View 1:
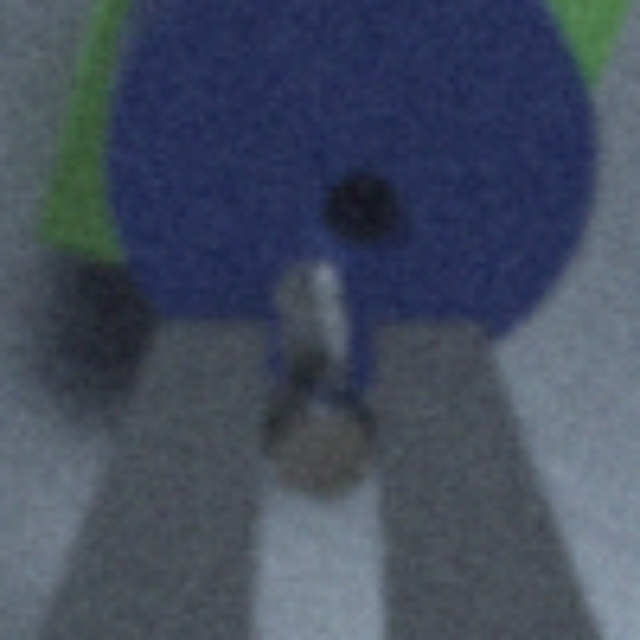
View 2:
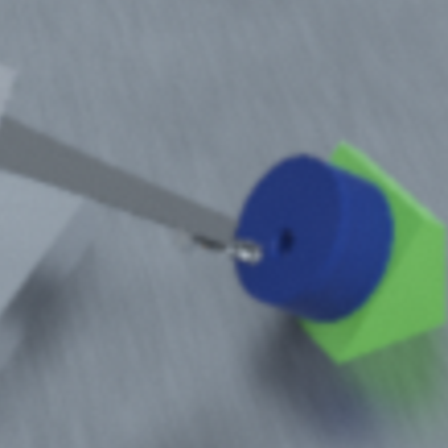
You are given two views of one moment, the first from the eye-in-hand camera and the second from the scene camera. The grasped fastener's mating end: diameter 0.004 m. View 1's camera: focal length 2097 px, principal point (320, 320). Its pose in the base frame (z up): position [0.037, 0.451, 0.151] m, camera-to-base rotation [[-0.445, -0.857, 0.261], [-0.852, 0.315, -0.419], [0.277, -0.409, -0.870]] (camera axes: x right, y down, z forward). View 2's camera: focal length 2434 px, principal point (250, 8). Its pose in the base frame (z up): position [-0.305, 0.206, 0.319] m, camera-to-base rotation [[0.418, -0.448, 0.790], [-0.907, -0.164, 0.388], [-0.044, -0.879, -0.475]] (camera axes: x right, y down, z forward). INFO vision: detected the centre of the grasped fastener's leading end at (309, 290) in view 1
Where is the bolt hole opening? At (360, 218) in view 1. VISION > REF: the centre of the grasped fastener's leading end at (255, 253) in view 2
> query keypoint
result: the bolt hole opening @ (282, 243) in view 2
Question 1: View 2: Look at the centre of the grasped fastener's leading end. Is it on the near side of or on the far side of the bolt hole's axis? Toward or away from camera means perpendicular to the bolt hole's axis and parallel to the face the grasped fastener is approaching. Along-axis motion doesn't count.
far side

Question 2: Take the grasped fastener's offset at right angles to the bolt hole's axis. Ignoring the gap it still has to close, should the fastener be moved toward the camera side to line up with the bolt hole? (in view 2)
Yes

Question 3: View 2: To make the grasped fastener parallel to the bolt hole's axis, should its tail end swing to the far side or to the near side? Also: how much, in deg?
0°

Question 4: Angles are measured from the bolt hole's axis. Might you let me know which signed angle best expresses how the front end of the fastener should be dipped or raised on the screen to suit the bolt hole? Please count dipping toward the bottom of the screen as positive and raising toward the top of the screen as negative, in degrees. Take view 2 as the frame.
+4°

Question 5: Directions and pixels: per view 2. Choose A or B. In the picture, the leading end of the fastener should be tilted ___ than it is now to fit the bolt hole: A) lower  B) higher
A

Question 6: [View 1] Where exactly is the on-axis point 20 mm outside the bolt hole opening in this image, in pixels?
(383, 356)

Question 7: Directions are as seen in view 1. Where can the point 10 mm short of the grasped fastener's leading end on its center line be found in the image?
(316, 370)

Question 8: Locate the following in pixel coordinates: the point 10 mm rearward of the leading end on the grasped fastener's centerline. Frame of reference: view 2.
(219, 243)

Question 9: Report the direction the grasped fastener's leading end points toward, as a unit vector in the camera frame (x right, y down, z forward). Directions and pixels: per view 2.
[0.74, 0.27, 0.61]

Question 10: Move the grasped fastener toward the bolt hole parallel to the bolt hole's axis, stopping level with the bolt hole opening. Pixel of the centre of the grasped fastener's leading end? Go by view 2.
(265, 257)

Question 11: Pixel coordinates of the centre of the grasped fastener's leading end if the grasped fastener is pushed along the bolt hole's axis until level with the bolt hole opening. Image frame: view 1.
(307, 271)
